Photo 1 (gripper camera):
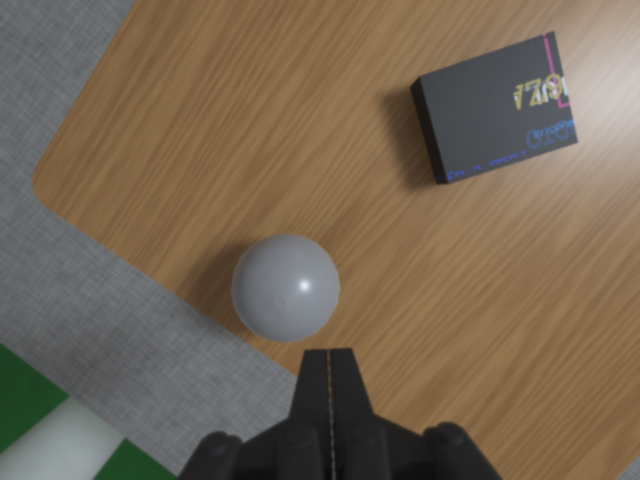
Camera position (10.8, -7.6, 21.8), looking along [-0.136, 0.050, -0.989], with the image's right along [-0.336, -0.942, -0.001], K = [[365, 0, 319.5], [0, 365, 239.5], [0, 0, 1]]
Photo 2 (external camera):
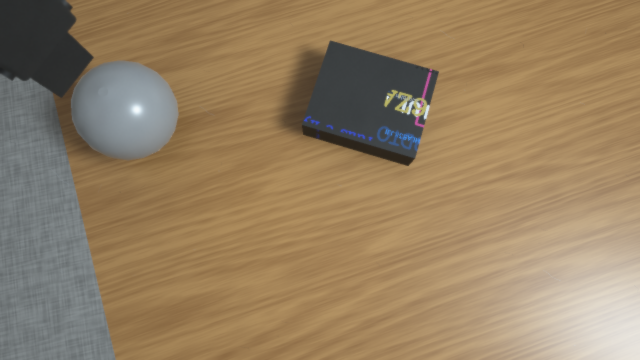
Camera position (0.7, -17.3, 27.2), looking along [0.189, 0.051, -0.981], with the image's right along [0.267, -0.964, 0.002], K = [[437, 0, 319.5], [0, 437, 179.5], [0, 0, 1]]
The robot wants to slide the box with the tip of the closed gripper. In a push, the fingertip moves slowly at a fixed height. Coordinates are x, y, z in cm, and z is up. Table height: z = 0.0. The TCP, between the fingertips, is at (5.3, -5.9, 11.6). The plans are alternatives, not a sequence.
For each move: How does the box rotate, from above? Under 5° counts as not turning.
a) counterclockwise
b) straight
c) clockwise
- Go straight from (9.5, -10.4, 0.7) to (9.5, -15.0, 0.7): a
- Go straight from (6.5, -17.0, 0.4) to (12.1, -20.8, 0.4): a
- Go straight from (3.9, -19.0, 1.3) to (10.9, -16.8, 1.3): c
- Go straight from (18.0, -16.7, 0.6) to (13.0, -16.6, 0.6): a
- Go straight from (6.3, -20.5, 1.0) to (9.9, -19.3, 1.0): a
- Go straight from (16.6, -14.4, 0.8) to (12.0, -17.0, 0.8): a
